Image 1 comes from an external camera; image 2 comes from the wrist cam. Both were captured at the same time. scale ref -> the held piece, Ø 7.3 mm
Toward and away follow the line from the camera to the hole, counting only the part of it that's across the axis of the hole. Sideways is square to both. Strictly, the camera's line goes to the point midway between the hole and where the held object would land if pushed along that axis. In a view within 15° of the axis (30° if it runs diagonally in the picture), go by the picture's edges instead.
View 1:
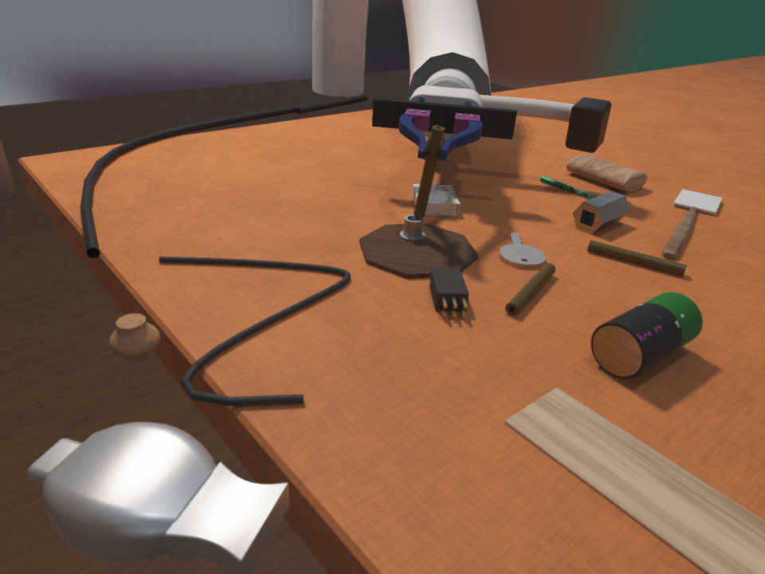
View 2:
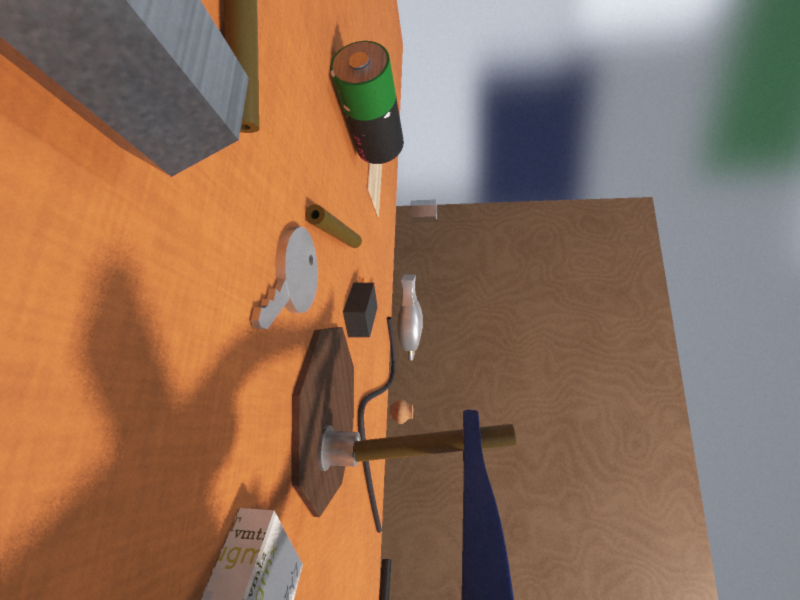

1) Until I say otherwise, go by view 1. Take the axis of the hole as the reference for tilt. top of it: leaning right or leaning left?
right
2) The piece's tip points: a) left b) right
a
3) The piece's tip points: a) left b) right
a
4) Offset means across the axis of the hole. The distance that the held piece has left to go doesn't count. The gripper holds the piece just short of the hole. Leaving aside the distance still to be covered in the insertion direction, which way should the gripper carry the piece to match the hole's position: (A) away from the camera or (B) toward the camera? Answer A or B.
B
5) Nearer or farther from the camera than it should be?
farther
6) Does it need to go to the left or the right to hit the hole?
left
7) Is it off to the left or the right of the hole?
right
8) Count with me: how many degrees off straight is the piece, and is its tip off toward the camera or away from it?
5 degrees, away from the camera.
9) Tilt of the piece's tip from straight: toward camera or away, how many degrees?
Away, 5°
